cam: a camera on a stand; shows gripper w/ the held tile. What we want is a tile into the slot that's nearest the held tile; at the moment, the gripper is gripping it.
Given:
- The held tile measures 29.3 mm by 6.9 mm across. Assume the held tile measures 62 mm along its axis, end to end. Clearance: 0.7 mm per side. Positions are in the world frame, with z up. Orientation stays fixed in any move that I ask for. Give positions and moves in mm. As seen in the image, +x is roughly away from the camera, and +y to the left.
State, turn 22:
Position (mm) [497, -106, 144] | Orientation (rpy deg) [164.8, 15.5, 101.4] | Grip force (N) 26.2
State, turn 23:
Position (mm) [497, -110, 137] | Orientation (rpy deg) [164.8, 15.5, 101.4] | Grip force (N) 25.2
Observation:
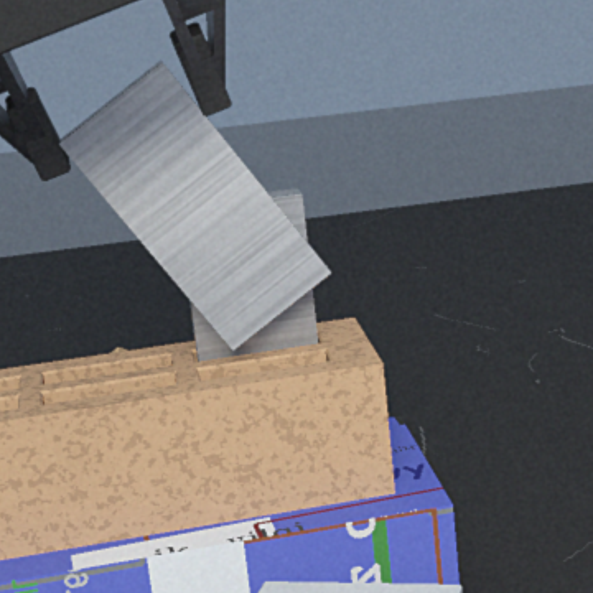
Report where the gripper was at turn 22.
[497, -106, 144]
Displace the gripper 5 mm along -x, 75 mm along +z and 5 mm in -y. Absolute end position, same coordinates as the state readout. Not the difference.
[492, -115, 212]
